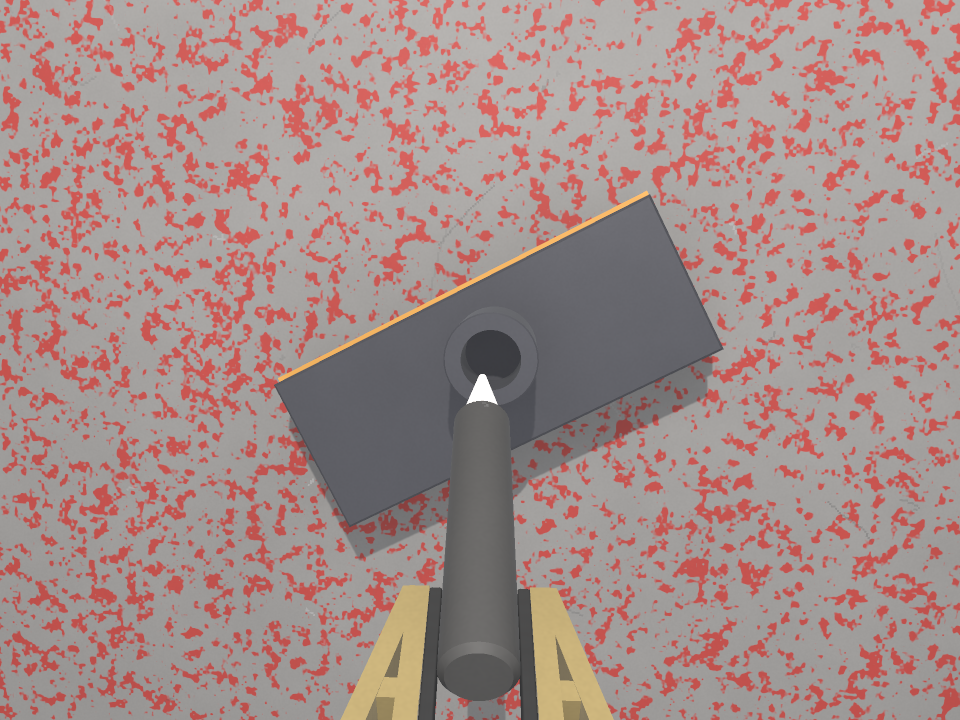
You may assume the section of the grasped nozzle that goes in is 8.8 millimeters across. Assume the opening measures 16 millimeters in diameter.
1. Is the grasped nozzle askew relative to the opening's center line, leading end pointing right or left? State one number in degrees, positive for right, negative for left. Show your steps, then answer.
Leading end at (482, 377)
50 mm back along its center line: (480, 525)
If it were straight, that would be at (466, 423)
The difference has a component of 13.0 px right
At about 6.14 px/mm, that's 13.0 / 6.14 = 2.1 mm
Its back end leans asin(2.1 / 50) = 2° that way, so its leading end points left
=> -2
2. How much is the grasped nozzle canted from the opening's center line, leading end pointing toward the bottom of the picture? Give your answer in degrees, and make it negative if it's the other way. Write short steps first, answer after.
Leading end at (482, 377)
50 mm back along its center line: (480, 525)
If it were straight, that would be at (466, 423)
The difference has a component of 107.9 px toward the bottom of the picture
At about 5.99 px/mm, that's 107.9 / 5.99 = 18.0 mm
Its back end leans asin(18.0 / 50) = 21° that way, so its leading end points toward the top of the picture
=> -21
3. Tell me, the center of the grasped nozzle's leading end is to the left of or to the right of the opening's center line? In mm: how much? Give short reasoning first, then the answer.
Leading end at (482, 377), opening at (490, 360)
Gap along the axis ≈ 32.4 mm
Pushed straight in, it lands at (488, 359)
Its miss has a component of 2.0 px left
Scale that way ≈ 3.8 px/mm
Offset = 2.0 / 3.8 = 0.5 mm
=> Left, 0.5 mm
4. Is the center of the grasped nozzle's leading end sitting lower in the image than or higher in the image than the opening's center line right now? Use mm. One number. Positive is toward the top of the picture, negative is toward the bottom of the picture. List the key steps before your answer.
Leading end at (482, 377), opening at (490, 360)
Gap along the axis ≈ 32.4 mm
Pushed straight in, it lands at (488, 359)
Its miss has a component of 0.6 px toward the top of the picture
Scale that way ≈ 3.77 px/mm
Offset = 0.6 / 3.77 = 0.2 mm
=> 0.2
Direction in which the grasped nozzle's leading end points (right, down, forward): [0.02, -0.48, 0.88]
